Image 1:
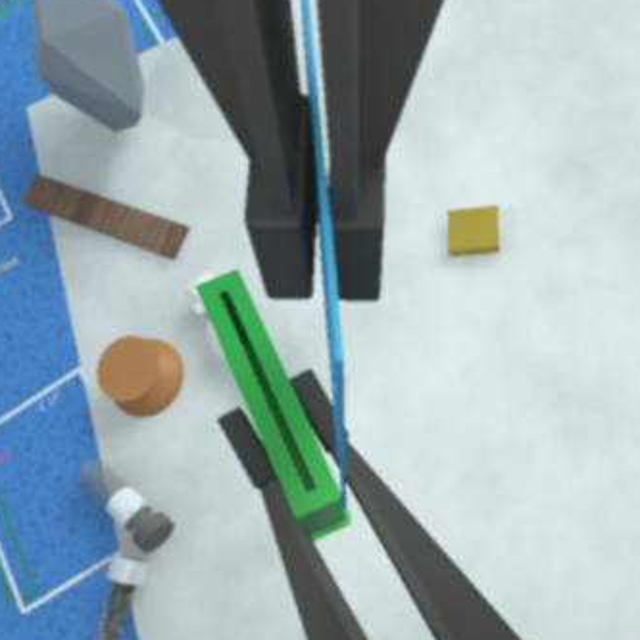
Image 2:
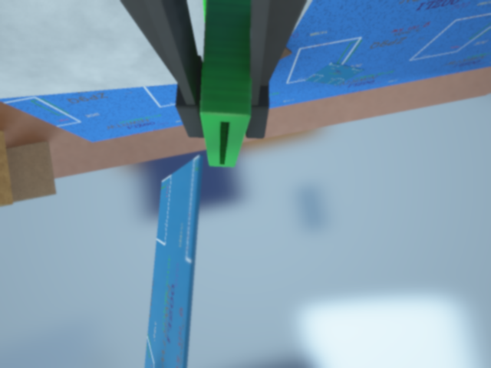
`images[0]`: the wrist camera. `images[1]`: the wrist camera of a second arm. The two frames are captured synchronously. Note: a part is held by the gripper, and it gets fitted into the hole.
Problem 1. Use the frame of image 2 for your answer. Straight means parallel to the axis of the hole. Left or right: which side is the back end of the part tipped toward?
Left

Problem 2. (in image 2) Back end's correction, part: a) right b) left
a

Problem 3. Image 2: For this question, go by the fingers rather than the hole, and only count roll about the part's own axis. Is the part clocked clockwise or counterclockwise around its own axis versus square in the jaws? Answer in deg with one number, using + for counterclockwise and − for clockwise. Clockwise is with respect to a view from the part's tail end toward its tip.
+7

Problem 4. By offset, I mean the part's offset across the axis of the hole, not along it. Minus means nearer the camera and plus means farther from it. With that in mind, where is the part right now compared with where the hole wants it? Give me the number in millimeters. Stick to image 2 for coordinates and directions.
-9.7 mm

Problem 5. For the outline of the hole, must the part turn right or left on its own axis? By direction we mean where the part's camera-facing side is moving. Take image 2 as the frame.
Left

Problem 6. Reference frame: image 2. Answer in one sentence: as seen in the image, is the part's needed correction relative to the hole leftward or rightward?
Its needed correction is rightward.

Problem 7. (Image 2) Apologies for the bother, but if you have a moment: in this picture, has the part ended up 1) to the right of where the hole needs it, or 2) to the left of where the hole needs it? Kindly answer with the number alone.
2

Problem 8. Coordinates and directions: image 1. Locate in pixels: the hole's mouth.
(265, 386)

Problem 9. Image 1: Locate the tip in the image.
(333, 389)

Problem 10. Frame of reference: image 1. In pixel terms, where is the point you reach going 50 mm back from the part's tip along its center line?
(327, 284)

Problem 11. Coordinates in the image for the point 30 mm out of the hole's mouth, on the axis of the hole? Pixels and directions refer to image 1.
(244, 338)

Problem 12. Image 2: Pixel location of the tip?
(176, 171)

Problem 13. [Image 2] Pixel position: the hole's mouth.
(223, 149)

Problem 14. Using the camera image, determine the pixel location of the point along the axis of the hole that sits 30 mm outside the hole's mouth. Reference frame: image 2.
(219, 238)

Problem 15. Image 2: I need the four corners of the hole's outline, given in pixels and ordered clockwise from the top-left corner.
(220, 121), (229, 122), (224, 164), (219, 164)

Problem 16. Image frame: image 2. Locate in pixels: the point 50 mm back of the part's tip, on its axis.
(160, 351)

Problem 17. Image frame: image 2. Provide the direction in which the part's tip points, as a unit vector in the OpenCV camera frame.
[0.05, -0.99, 0.13]

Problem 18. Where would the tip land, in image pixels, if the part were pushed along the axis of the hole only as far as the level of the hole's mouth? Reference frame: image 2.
(178, 138)

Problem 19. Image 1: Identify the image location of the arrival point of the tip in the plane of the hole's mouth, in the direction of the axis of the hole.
(335, 402)

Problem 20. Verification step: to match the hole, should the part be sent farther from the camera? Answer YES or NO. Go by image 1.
YES

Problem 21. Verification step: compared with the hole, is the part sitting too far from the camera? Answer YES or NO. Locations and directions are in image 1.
NO
